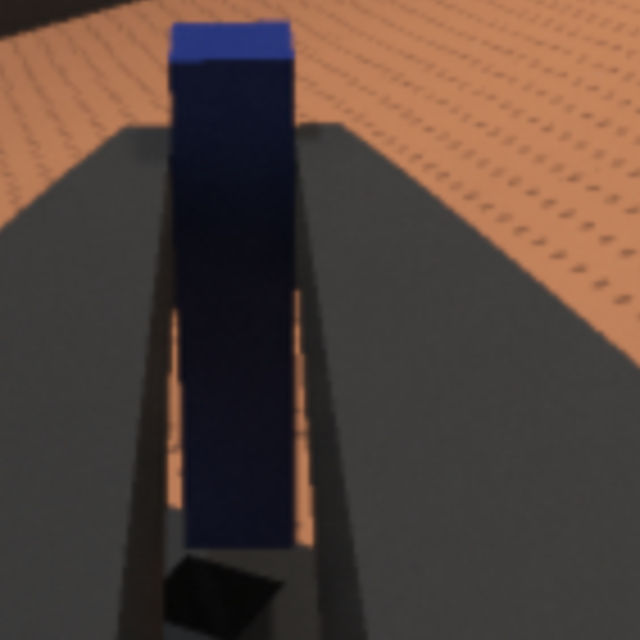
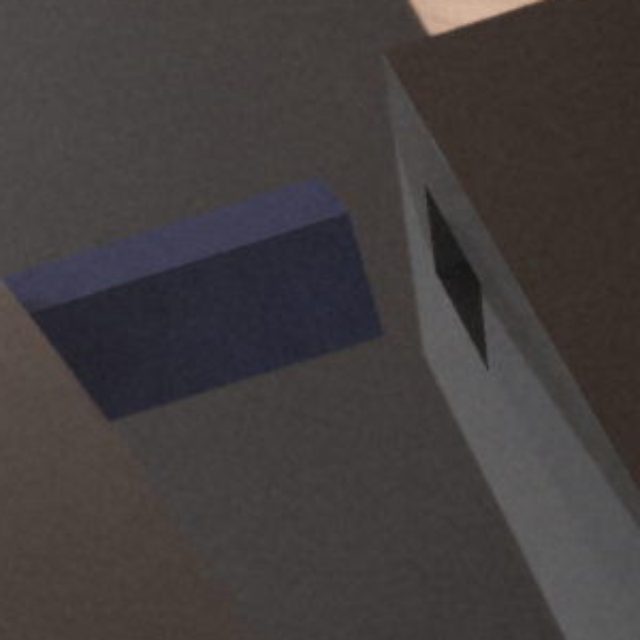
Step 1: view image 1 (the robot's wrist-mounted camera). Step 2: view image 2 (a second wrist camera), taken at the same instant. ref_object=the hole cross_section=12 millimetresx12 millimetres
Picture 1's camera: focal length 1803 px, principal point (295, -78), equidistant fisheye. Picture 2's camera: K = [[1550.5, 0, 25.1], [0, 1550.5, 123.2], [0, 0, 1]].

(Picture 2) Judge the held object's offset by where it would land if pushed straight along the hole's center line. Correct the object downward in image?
Yes
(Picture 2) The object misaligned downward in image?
No
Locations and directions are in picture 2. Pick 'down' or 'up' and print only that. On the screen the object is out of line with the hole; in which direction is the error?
up
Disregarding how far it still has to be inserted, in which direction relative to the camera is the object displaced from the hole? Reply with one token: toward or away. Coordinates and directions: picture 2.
away
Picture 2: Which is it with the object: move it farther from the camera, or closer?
Move it closer to the camera, 2.4 mm.
